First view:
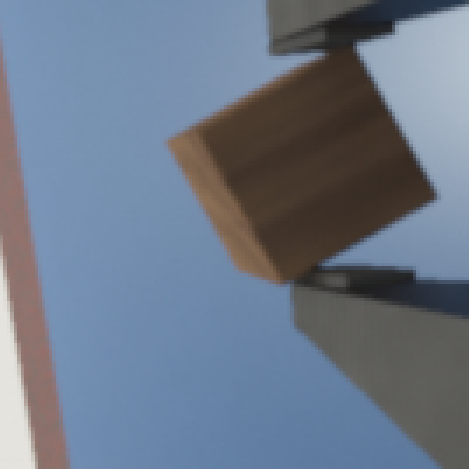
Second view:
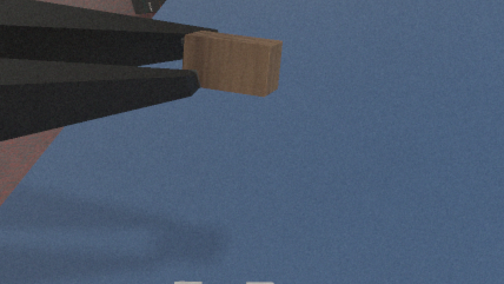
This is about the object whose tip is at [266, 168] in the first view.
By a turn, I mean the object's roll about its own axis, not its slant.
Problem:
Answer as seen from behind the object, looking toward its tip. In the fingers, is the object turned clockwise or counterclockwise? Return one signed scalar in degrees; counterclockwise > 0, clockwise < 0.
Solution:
24

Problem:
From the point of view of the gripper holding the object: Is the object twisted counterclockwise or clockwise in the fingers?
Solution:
Counterclockwise
